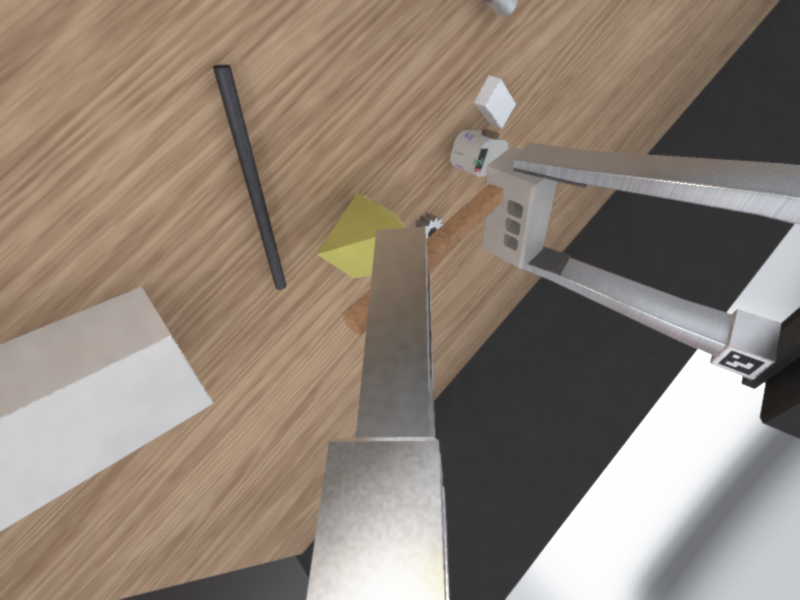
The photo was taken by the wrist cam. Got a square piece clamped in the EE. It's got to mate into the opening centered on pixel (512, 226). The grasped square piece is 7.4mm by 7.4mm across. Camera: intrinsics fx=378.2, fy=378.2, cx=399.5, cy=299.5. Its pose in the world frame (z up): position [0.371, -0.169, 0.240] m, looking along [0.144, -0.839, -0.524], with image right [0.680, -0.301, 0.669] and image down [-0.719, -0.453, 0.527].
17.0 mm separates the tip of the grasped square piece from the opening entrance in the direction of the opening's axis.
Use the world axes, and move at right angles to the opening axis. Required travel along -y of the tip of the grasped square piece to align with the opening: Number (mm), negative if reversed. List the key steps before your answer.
Move toward the bottom of the picture ≈ 16.3 mm, along [-0.10, -0.54, 0.84]
Move to the far side ≈ 25.4 mm, along [-0.21, -0.81, -0.55]
y: 16.3 × -0.54 + 25.4 × -0.81 = -29.4 mm
Final answer: 29.4
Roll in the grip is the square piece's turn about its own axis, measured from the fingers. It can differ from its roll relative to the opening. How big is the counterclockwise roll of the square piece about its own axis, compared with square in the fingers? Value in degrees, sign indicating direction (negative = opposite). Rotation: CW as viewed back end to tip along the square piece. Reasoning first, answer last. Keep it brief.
Across its tip, its midline runs from (487, 190) to (503, 196)
Square in the fingers, that would run from (487, 190) to (503, 196)
So it's rolled about 0°
Final answer: 0
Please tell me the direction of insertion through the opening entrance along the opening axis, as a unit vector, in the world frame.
[0.97, -0.23, -0.03]
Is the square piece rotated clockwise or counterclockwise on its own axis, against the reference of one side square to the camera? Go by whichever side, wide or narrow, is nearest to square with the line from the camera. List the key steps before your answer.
Across its tip, its midline runs from (487, 190) to (503, 196)
Square to the camera, that would run from (489, 186) to (501, 200)
So it's rolled about 34° counterclockwise
Final answer: counterclockwise
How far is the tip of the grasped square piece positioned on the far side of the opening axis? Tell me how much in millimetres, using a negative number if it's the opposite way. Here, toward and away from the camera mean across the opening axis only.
-25.4
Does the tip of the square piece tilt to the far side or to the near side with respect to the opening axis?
far side
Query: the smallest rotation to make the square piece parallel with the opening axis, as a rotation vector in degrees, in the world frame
[-1, -4, 2]
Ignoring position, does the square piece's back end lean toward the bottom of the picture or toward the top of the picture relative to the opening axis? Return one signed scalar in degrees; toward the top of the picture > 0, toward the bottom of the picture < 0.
-3
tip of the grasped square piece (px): (495, 193)
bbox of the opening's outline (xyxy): [504, 216, 520, 236]
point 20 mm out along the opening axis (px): (487, 249)
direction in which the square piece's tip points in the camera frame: [0.66, -0.62, 0.43]
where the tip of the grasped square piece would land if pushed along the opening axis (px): (519, 173)
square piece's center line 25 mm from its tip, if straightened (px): (455, 226)
